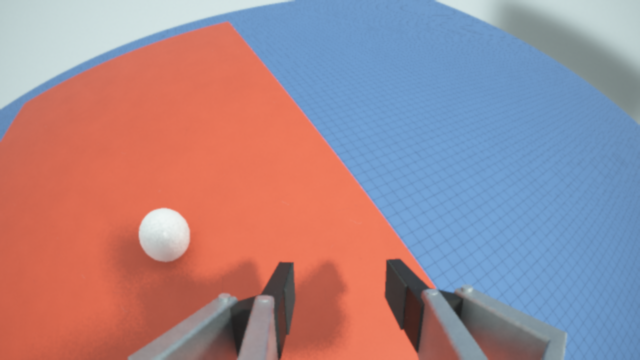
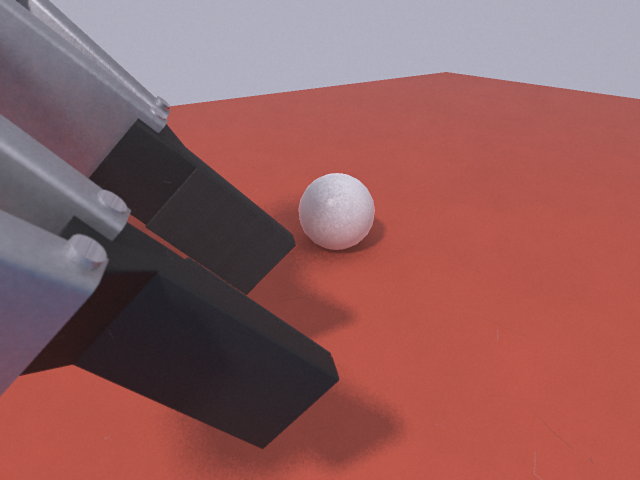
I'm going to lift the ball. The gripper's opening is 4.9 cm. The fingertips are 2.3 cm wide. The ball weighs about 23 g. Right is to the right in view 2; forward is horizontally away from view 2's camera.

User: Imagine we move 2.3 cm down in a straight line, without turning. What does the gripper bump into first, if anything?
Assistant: Nothing
